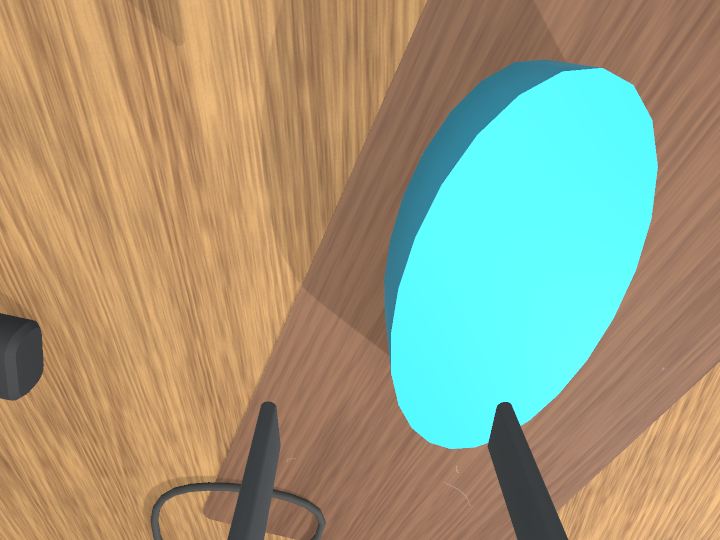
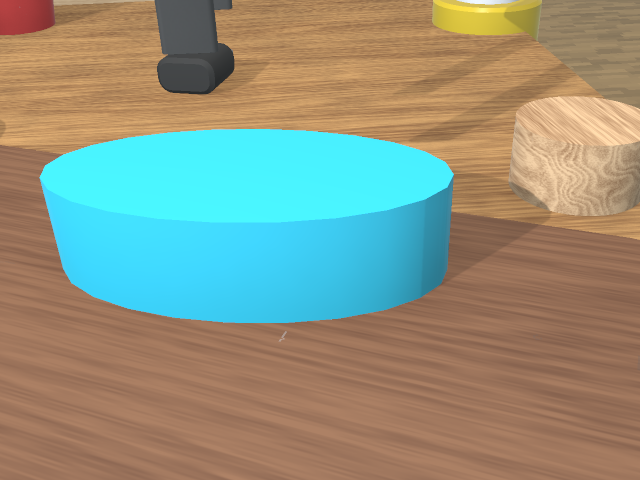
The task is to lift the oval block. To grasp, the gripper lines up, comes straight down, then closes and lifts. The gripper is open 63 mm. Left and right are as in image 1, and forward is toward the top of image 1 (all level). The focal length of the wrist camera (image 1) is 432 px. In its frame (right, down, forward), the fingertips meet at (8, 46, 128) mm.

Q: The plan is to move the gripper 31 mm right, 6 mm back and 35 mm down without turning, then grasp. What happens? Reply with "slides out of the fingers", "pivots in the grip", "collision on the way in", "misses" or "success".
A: misses

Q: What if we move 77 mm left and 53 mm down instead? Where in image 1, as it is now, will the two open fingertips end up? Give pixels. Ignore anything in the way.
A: (106, 322) and (265, 323)

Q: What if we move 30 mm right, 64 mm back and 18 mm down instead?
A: (375, 500) and (530, 500)

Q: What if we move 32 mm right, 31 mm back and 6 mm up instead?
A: (385, 509) and (583, 508)

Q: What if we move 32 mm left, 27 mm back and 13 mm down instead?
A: (200, 450) and (380, 450)

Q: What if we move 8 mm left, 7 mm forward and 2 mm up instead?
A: (247, 415) and (470, 415)

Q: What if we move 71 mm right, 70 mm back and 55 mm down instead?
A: (455, 435) and (584, 436)
